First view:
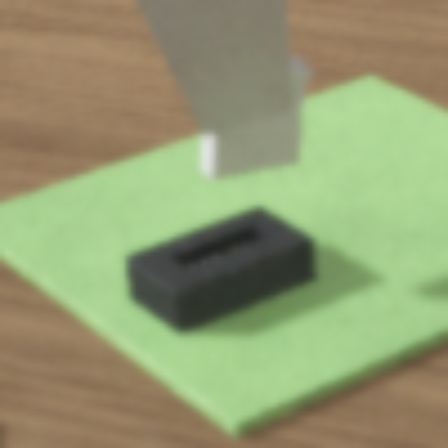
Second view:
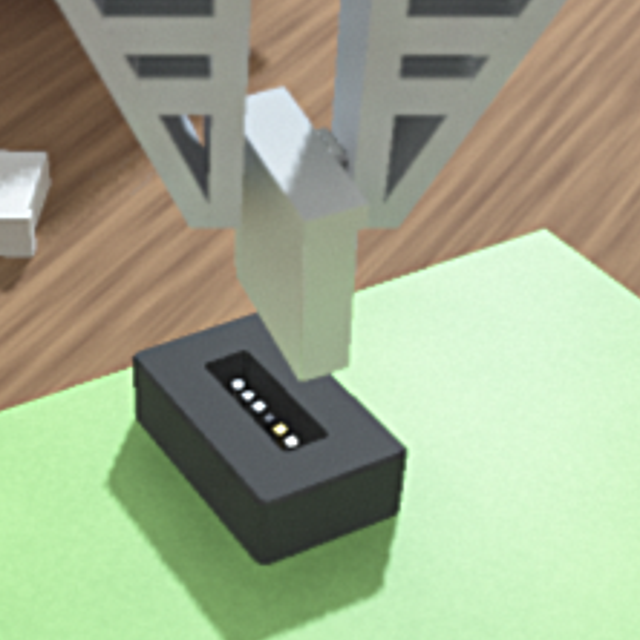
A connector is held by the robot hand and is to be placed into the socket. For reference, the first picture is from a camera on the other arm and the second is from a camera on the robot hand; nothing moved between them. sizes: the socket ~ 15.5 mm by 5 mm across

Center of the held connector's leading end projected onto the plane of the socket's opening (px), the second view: (285, 437)
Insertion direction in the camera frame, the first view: [0.04, 0.89, 0.45]
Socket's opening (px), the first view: (220, 246)
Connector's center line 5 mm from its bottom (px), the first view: (252, 137)
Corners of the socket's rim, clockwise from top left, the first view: (169, 256), (251, 224), (270, 236), (186, 268)
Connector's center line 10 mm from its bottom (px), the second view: (292, 219)
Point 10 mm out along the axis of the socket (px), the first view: (215, 188)
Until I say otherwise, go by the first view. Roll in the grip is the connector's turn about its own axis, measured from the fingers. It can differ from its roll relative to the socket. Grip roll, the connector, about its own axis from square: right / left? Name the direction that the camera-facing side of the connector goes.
Right
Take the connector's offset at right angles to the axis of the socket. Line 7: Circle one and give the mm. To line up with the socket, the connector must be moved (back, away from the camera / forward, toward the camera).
Forward, toward the camera, 2.1 mm
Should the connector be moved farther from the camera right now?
No
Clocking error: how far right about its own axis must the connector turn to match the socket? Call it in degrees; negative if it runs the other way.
9
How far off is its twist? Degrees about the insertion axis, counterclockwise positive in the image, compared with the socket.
-9
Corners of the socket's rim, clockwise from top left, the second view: (201, 364), (246, 348), (331, 436), (284, 453)
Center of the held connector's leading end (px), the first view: (250, 166)
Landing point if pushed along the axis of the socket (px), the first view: (255, 237)
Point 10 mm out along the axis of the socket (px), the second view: (267, 306)
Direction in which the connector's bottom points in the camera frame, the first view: [-0.06, 0.88, 0.46]
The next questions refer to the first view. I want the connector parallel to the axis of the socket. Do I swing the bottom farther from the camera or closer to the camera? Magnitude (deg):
2° closer
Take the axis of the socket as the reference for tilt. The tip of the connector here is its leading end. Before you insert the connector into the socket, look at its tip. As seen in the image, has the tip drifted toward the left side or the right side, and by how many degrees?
The left side, 6 degrees
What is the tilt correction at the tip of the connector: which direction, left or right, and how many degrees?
Right, 6°
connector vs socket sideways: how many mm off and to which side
5.6 mm, right
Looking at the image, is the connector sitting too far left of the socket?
No
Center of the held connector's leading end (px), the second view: (290, 321)
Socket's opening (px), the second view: (264, 399)
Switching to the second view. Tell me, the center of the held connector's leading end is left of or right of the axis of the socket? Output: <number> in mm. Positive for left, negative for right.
-2.0
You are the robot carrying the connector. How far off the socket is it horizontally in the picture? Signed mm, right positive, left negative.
+2.0 mm
